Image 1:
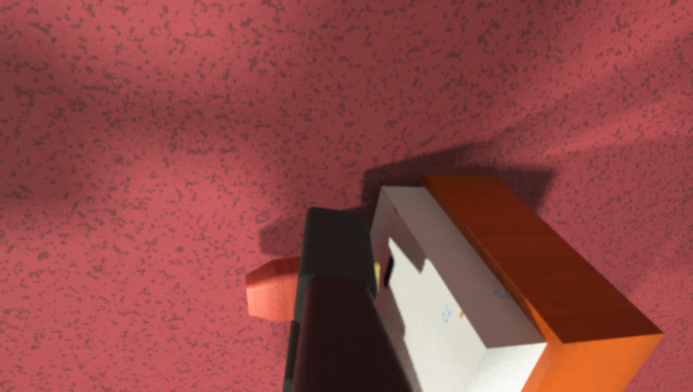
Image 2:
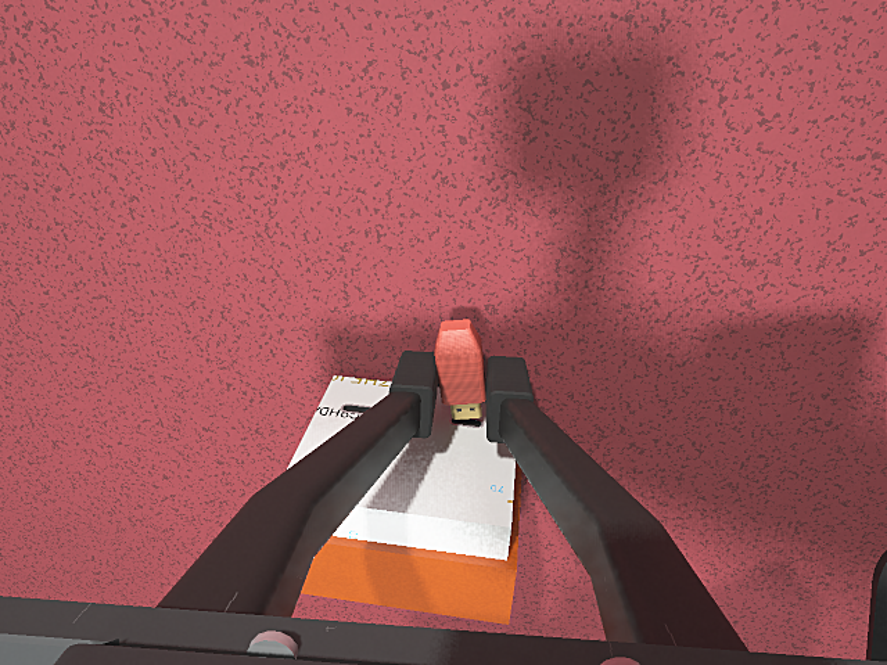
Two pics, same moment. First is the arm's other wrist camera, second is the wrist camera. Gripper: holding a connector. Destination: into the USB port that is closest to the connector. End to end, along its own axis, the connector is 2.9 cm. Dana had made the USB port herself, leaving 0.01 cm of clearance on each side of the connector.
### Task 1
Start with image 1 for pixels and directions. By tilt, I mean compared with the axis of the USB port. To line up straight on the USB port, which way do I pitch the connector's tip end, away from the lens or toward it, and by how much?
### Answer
Away from the lens, 7°

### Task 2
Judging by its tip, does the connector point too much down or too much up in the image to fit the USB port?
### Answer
up

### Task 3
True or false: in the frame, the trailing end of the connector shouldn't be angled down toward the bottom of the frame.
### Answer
True

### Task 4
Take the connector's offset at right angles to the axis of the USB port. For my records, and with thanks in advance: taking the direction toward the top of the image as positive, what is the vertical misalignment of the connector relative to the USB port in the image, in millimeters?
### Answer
-1 mm

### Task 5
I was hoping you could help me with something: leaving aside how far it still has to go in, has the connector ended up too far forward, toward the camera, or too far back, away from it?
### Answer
forward

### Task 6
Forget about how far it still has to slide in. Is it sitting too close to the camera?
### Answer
Yes
